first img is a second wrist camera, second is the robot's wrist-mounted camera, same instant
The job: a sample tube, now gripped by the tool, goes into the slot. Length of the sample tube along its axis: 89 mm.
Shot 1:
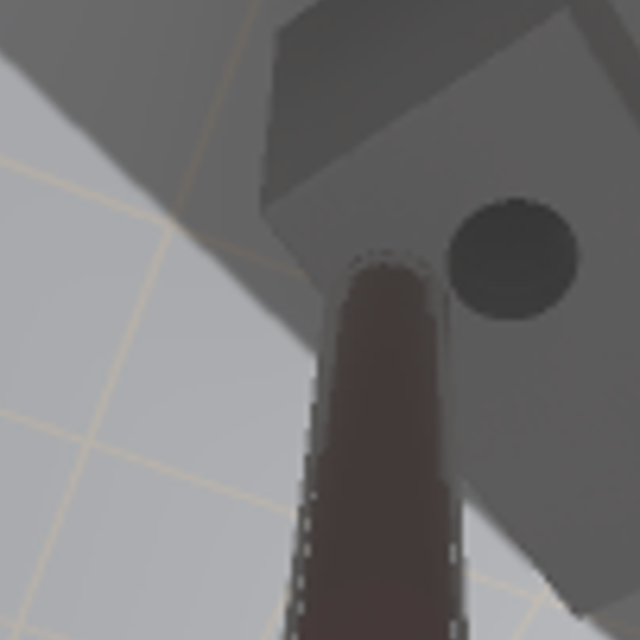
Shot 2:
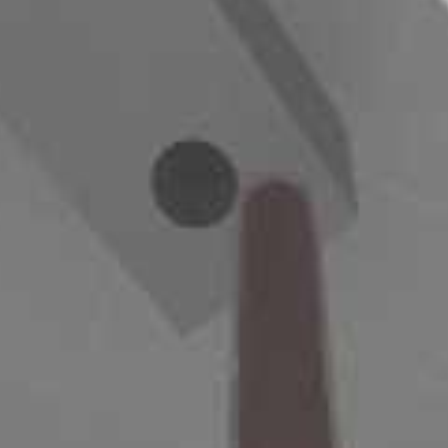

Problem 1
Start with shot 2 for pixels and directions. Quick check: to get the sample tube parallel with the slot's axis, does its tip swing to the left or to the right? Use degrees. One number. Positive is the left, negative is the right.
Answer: -3
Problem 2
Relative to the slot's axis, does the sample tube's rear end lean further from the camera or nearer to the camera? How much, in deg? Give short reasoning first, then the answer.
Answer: Tip at (276, 208)
30 mm back along its center line: (281, 359)
If it were straight, that would be at (271, 319)
The difference has a component of 38.9 px further from the camera
At about 9.95 px/mm, that's 38.9 / 9.95 = 3.9 mm
Its rear end leans asin(3.9 / 30) = 7° that way, so its tip points nearer to the camera
Answer: Further, 7°
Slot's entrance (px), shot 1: (512, 261)
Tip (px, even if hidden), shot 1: (387, 307)
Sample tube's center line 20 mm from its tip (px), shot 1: (383, 415)
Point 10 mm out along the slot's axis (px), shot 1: (522, 323)
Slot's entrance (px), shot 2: (194, 185)
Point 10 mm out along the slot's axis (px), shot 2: (187, 213)
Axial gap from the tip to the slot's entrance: 7.8 mm
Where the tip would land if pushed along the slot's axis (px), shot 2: (278, 186)
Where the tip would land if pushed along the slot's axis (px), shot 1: (386, 260)
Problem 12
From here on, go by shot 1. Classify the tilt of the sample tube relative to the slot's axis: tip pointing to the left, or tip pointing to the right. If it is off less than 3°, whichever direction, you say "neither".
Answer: neither
